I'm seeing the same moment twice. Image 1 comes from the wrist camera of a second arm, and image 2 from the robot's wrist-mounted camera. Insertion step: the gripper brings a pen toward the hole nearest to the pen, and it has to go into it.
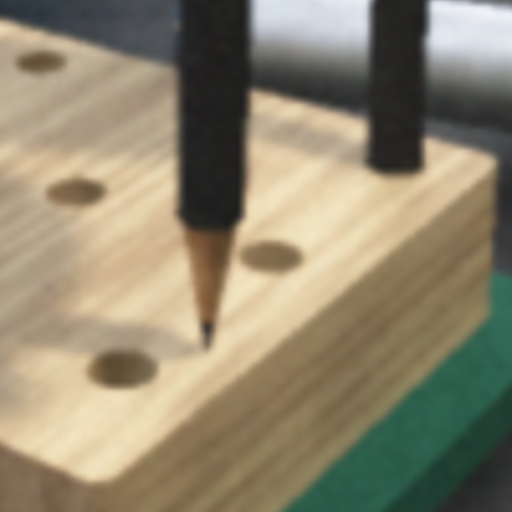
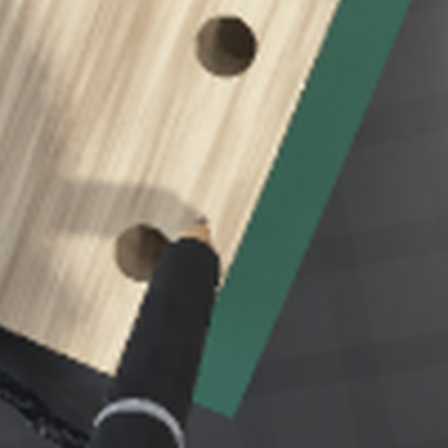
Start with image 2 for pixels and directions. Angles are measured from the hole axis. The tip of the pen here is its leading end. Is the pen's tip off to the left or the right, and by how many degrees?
The left, 3°

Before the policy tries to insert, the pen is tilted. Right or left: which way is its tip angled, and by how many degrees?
Left, 3 degrees

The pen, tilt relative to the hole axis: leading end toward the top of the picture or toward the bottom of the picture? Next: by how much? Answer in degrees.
5 deg up

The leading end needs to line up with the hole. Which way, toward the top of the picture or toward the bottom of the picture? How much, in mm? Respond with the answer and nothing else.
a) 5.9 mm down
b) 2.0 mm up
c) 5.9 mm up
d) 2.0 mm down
a

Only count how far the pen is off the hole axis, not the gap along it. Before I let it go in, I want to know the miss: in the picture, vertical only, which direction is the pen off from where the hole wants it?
Up
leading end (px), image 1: [207, 348]
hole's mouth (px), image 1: [122, 369]
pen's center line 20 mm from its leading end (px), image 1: [210, 213]
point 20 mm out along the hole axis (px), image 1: [117, 225]
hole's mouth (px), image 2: [143, 254]
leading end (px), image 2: [204, 218]
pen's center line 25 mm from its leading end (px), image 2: [184, 282]
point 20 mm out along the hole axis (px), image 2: [113, 294]
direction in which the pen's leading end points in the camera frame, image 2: [0.04, -0.14, 0.99]
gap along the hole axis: 0.7 mm
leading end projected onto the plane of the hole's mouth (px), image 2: [204, 217]
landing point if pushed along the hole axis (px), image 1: [207, 353]
